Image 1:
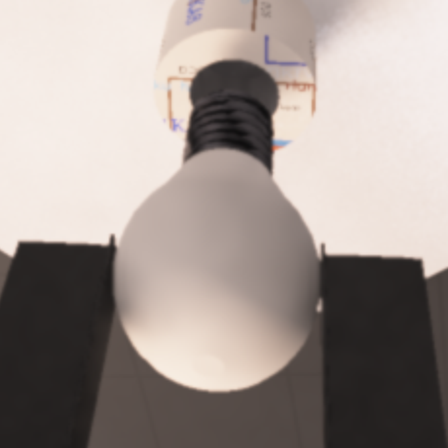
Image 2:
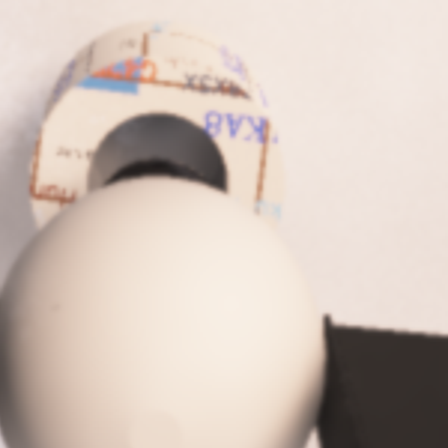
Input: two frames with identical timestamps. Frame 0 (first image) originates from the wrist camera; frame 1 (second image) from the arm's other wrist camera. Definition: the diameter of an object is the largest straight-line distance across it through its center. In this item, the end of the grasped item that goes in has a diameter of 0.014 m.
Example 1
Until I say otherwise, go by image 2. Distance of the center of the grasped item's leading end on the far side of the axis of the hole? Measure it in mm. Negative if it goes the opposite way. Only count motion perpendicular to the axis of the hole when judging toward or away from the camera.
1.3
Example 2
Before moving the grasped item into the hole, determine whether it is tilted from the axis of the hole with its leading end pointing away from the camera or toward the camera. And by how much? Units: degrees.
0°
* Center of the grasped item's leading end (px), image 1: (231, 121)
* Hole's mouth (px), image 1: (234, 95)
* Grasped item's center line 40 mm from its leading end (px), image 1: (211, 336)
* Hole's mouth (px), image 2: (157, 183)
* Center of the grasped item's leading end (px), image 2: (155, 222)
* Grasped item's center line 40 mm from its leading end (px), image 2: (156, 409)
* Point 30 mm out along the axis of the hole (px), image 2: (158, 295)
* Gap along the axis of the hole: 8.1 mm
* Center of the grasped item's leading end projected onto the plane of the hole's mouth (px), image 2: (155, 195)
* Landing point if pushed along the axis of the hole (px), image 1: (234, 89)
